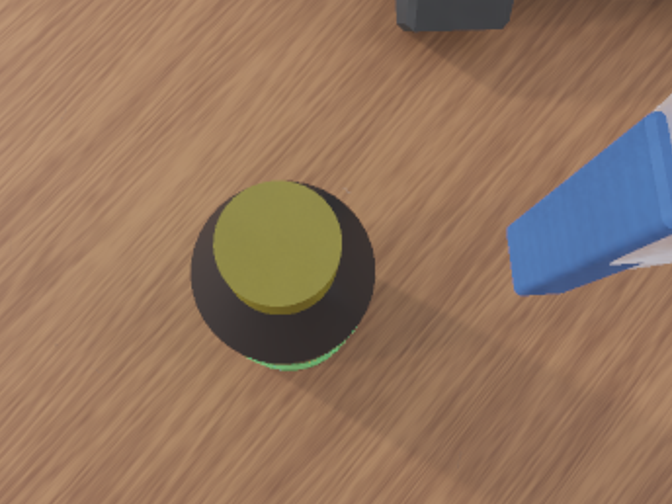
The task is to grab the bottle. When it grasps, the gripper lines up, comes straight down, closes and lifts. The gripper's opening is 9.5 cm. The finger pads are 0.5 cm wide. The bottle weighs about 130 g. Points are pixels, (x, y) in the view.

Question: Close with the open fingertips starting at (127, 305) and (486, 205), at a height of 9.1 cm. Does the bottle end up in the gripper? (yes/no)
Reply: yes
